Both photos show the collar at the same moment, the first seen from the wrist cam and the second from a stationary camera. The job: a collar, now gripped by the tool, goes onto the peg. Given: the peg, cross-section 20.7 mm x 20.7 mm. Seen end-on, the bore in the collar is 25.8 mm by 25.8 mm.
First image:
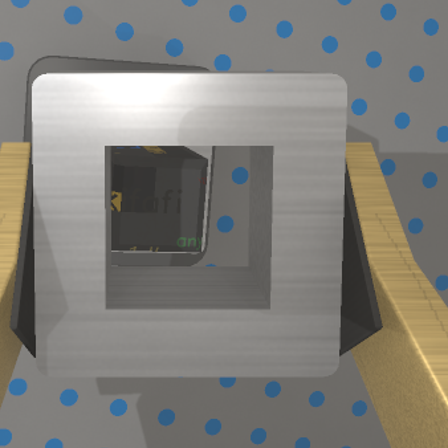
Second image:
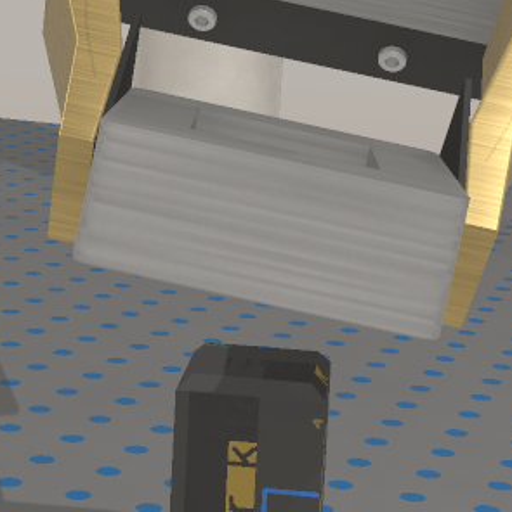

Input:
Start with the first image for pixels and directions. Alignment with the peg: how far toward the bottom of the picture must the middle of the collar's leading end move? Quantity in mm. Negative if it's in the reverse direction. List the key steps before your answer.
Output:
Leading end at x=180, y=199, peg at x=160, y=206
Gap along the axis ≈ 15.3 mm
Pushed straight on, it lands at x=163, y=183
Its miss has a component of 23.2 px toward the top of the picture
Scale that way ≈ 4.65 px/mm
Offset = 23.2 / 4.65 = 5.0 mm
Final answer: 5.0
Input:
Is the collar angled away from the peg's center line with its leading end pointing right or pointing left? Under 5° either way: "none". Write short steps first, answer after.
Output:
Leading end at x=180, y=199
10 mm back along its center line: x=184, y=213
If it were straight, that would be at x=193, y=212
The difference has a component of 9.1 px left
At about 5.75 px/mm, that's 9.1 / 5.75 = 1.6 mm
Its back end leans asin(1.6 / 10) = 9° that way, so its leading end points right
Final answer: right
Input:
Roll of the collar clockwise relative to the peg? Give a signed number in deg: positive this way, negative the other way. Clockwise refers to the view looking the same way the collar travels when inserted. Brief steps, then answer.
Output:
Across its leading end, its midline runs from x=51, y=199 to x=308, y=199
Matched to the peg, that would run from x=52, y=190 to x=307, y=208
So it's rolled about 4° counterclockwise
Final answer: -4
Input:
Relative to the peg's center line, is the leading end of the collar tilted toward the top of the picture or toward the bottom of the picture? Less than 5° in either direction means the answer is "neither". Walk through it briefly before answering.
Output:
Leading end at x=180, y=199
10 mm back along its center line: x=184, y=213
If it were straight, that would be at x=193, y=212
The difference has a component of 1.3 px toward the bottom of the picture
At about 5.82 px/mm, that's 1.3 / 5.82 = 0.2 mm
Its back end leans asin(0.2 / 10) = 1° that way, so its leading end points toward the top of the picture
Final answer: neither
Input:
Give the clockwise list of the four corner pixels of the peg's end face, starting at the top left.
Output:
x=124, y=166, x=201, y=169, x=195, y=246, x=119, y=244
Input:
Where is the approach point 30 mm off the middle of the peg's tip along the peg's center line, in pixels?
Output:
x=196, y=249
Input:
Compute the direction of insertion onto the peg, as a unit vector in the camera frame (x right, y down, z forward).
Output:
[-0.16, -0.06, 0.99]
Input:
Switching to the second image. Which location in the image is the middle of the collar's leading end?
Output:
x=256, y=265
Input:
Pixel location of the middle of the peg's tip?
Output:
x=257, y=361
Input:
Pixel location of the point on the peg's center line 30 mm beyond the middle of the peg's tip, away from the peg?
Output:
x=267, y=156
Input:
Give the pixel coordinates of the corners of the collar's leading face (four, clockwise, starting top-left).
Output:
x=109, y=201, x=410, y=268, x=440, y=343, x=69, y=261
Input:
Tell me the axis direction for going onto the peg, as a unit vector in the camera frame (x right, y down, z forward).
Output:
[-0.05, 1.00, 0.07]
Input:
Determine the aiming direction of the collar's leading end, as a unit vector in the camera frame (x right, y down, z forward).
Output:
[-0.21, 0.98, 0.05]
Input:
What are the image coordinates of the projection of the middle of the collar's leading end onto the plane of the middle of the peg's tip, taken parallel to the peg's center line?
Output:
x=251, y=371
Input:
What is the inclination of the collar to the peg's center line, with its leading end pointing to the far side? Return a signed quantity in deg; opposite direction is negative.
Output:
-1
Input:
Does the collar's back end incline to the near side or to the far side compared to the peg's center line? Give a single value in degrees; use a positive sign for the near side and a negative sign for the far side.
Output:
-1
